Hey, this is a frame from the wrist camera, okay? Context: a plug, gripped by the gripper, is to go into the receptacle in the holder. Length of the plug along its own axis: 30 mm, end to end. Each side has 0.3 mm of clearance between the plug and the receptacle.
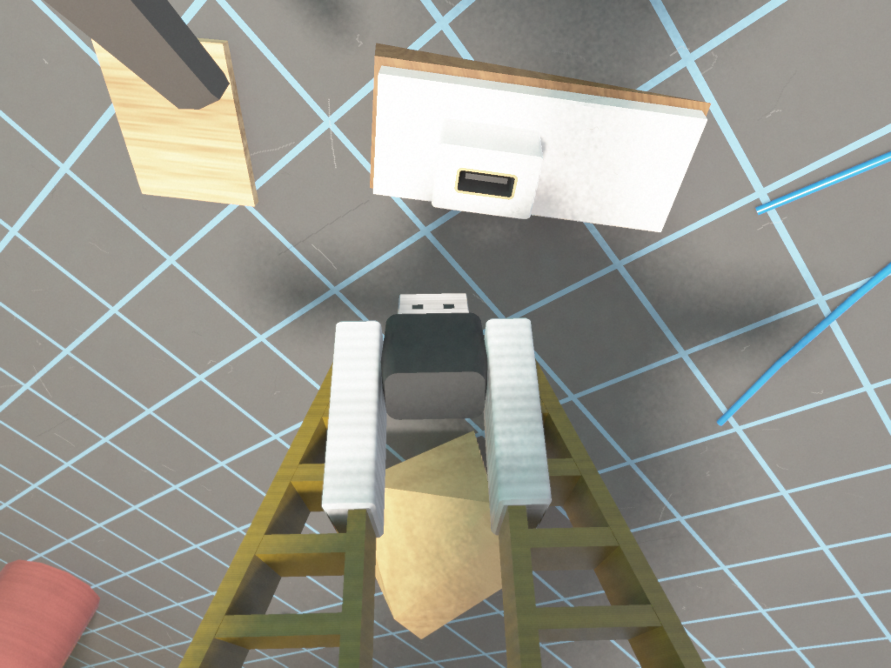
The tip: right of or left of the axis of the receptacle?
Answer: Left
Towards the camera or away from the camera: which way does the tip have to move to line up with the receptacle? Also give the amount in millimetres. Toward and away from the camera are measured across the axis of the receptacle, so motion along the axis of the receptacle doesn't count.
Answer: Towards, 3 mm
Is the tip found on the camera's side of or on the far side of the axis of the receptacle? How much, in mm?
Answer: Far side, 3 mm
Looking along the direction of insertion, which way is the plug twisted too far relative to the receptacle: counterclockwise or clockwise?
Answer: counterclockwise
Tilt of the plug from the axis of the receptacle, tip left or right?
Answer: Left
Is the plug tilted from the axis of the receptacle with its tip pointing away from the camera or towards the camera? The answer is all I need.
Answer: Away
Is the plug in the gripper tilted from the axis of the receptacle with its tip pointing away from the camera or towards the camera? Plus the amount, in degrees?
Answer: Away, 15°
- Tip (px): [433, 304]
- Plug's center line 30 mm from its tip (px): [435, 395]
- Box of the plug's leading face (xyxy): [399, 292, 466, 316]
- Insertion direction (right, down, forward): [0.06, -0.67, 0.74]
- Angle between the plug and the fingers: 31°
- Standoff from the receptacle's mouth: 41 mm
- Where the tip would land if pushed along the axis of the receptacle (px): [446, 192]
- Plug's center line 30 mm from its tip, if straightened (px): [417, 435]
